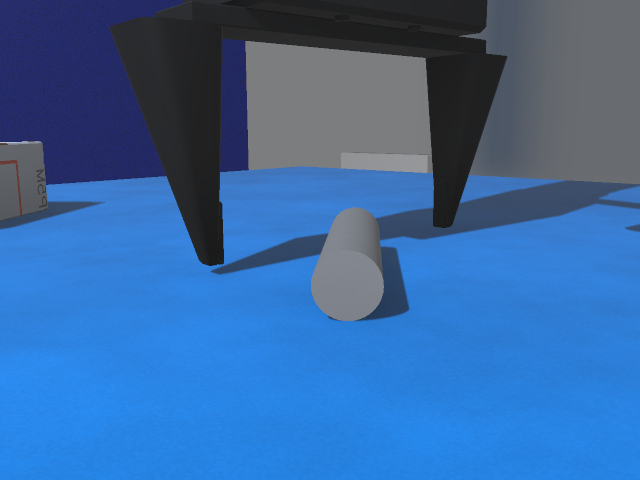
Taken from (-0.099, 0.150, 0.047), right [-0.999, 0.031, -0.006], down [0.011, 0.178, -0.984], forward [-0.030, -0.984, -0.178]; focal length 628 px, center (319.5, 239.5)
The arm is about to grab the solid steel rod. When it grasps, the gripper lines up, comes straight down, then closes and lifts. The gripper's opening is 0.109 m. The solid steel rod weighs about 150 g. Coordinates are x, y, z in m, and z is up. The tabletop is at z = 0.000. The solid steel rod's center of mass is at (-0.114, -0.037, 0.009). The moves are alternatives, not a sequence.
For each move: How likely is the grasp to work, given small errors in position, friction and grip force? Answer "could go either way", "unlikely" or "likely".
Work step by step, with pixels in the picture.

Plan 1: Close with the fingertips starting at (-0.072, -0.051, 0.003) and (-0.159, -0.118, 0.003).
Open fingertips: (219, 262) and (438, 227)
Their height above the table: 0.003 m
Way in: clear.
The fingers overlap it by 0.011 m from their tips.
They only catch its edge, so the first finger pushes it aside.
Answer: unlikely

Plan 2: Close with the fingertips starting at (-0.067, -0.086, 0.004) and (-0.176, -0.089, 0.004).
Open fingertips: (216, 242) and (498, 238)
Their height above the table: 0.004 m
Way in: clear.
Between the pads: nothing. They close 0.005 m to the side of it.
Answer: unlikely
